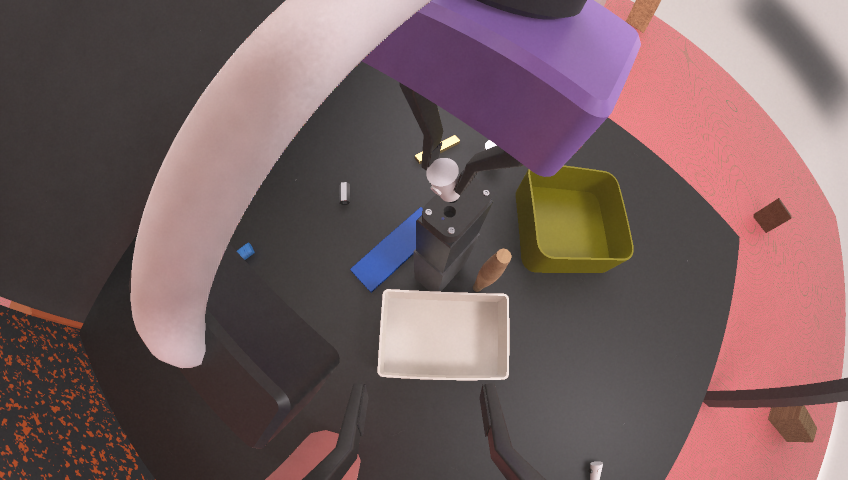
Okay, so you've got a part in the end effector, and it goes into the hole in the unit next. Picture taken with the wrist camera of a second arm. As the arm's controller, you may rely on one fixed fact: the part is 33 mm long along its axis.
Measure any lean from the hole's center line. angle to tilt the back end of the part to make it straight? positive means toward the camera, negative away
-7°

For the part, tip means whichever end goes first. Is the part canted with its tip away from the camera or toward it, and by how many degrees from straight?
Tip away from the camera, 7°

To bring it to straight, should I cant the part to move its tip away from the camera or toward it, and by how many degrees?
Tip toward the camera, 7°

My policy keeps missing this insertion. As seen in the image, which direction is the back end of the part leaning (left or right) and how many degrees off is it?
Left, 14 degrees
